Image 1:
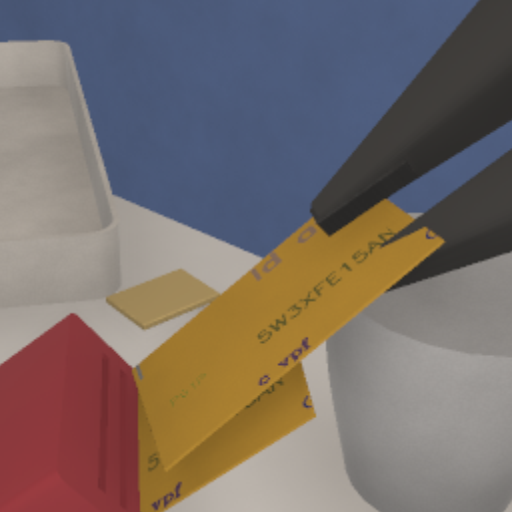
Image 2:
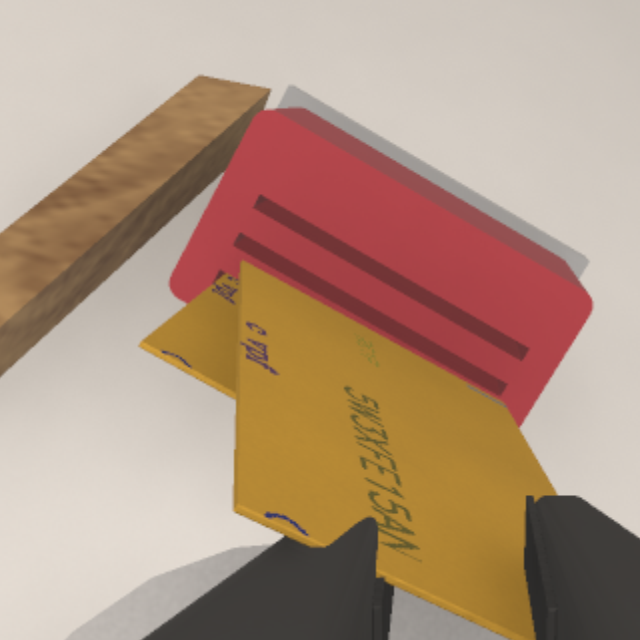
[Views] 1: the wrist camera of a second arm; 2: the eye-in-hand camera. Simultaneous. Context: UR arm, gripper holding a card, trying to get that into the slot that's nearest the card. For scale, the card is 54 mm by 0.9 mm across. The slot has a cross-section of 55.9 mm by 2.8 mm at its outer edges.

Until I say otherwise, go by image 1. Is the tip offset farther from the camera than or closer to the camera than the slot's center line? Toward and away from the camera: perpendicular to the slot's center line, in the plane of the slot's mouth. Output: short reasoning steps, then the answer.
Image 1: tip at [146, 416], slot at [123, 433]
Image 2: tip at [377, 336], slot at [371, 315]
Let g be the gap along the axis, d the offset away from image 1's camera, and s the offset downward in image 1
s ≈ -0.4 mm
In image 1 it looks 7.8 mm out along the axis: 0.91 g + 0.42 d = 7.8
In image 2 it looks 2.1 mm across the axis (right is positive): 0.73 d - 0.68 s = 2.1
Solving: g = 7.4 mm, d = 2.5 mm
Answer: Farther

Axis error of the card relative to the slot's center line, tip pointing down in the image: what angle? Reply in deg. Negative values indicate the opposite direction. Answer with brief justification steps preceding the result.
Tip at [146, 416]
50 mm back along its center line: [290, 296]
If it were straight, that would be at [299, 314]
The difference has a component of 20.4 px up in the image
At about 3.88 px/mm, that's 20.4 / 3.88 = 5.3 mm
Its back end leans asin(5.3 / 50) = 6° that way, so its tip points down in the image
Answer: +6

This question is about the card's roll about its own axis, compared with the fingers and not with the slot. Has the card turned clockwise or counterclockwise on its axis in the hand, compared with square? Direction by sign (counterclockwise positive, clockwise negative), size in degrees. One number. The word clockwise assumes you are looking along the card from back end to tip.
-32

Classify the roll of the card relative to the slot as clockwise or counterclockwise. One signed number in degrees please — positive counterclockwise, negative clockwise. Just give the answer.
-2

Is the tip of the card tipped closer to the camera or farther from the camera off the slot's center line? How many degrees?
11° closer

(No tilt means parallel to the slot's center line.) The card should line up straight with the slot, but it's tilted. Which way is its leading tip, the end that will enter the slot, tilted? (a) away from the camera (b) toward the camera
b

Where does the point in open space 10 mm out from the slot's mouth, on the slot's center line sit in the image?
[152, 414]

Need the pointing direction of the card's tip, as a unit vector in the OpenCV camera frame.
[-0.76, 0.64, 0.10]

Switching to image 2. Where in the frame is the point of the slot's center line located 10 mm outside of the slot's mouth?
[367, 327]

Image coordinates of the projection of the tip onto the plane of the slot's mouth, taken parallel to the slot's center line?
[380, 327]

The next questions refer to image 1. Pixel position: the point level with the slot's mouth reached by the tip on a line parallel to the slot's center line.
[125, 430]

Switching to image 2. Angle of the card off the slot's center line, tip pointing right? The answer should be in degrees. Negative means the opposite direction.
-10

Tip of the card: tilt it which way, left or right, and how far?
10° to the right
